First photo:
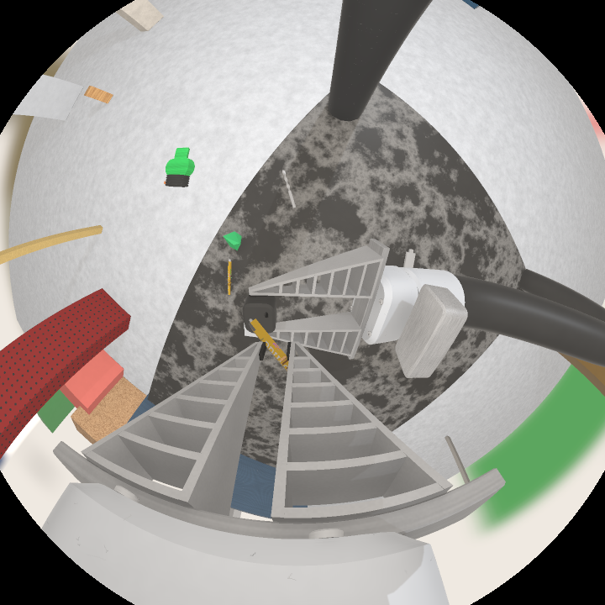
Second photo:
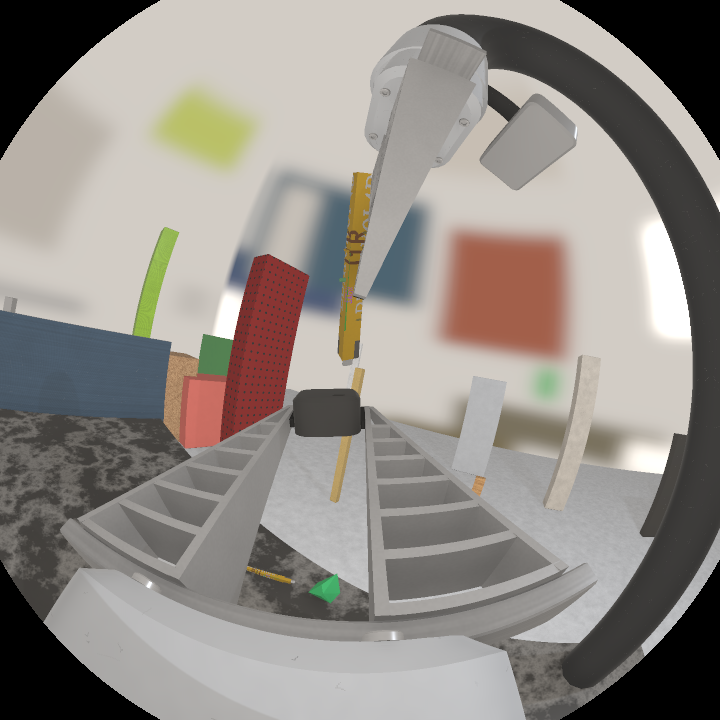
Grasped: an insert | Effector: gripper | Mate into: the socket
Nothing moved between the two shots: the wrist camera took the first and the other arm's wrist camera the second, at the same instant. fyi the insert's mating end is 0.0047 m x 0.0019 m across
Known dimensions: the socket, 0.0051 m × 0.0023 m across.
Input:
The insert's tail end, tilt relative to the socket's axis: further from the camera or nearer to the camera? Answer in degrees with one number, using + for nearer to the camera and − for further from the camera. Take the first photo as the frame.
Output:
+14

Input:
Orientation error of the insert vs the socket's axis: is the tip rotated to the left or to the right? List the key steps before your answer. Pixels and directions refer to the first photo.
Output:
Tip at (251, 321)
30 mm back along its center line: (272, 347)
If it were straight, that would be at (242, 354)
The difference has a component of 27.6 px to the right
At about 1.75 px/mm, that's 27.6 / 1.75 = 15.8 mm
Its tail end leans asin(15.8 / 30) = 32° that way, so its tip points to the left
Answer: left

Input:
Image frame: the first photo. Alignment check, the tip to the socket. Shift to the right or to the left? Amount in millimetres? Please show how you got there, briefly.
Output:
Tip at (251, 321), socket at (266, 315)
Gap along the axis ≈ 12.1 mm
Pushed straight in, it lands at (254, 310)
Its miss has a component of 13.0 px to the left
Scale that way ≈ 1.38 px/mm
Offset = 13.0 / 1.38 = 9.4 mm
Answer: right, 9.4 mm

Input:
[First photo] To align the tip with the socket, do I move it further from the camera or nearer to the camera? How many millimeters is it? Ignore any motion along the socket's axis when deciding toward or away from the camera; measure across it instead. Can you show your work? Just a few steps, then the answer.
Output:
The first photo: tip at (251, 321), socket at (266, 315)
The second photo: tip at (347, 364), socket at (338, 395)
Let g be the gap along the axis, d the offset away from the first photo's camera, and s the offset to the right in the first photo
s ≈ -9.4 mm
In the first photo it looks 5.9 mm out along the axis: 0.62 g + 0.78 d + 0.04 s = 5.9
In the second photo it looks 13.5 mm out along the axis: 0.98 g + 0.05 d - 0.19 s = 13.5
Solving: g = 12.0 mm, d = -1.5 mm
Answer: further, 1.5 mm
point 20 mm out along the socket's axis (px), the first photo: (262, 334)
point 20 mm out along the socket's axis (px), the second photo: (337, 346)
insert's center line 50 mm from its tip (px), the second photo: (355, 250)
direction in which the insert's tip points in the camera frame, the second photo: [-0.08, 0.79, 0.60]
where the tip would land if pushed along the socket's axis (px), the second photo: (347, 391)

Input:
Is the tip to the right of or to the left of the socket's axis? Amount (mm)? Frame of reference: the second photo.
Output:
right, 4.0 mm

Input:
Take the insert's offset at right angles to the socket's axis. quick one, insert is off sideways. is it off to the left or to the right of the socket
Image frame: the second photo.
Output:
to the right
